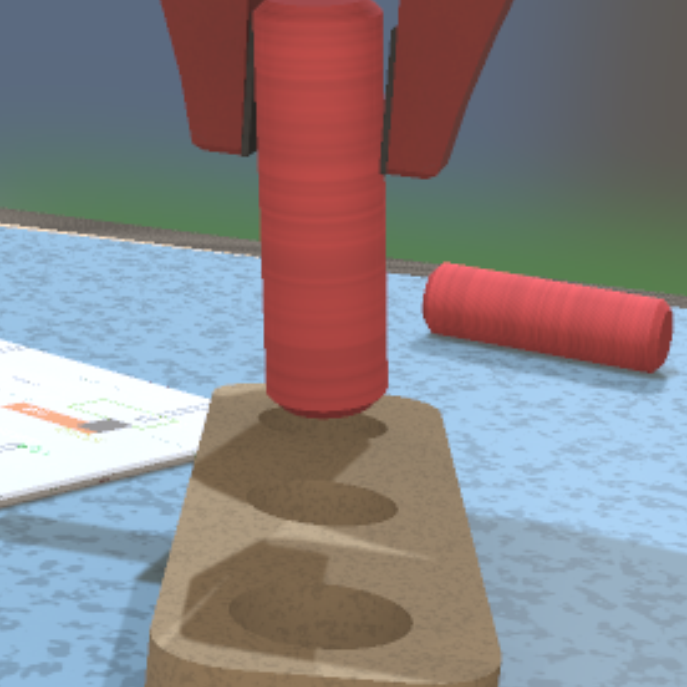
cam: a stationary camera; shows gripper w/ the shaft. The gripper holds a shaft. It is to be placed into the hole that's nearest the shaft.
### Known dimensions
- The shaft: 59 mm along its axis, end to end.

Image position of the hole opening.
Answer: (323, 422)
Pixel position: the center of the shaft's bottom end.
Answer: (327, 400)
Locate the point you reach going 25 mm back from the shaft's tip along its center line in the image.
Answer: (323, 235)
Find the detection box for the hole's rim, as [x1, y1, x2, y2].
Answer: [258, 406, 387, 440]
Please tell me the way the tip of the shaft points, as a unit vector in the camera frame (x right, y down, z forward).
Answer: [0.00, 0.96, 0.30]
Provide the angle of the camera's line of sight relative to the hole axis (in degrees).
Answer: 76
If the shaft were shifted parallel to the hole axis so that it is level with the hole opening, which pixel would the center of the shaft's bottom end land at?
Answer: (325, 423)
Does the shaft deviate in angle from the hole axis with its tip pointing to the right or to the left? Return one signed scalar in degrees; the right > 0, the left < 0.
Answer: 7
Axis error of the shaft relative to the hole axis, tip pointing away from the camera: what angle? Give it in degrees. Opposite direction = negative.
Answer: 9
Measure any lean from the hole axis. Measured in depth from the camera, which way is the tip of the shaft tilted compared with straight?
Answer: Away from the camera
